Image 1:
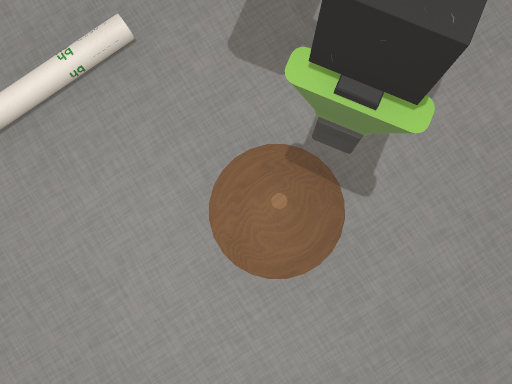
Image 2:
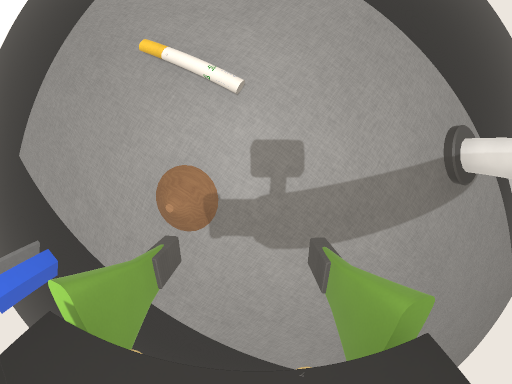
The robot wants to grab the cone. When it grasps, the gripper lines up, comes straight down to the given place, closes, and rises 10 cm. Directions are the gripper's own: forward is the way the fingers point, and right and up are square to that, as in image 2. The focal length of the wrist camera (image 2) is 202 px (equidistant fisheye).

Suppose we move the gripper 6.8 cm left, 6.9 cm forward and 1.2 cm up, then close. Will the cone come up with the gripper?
No.
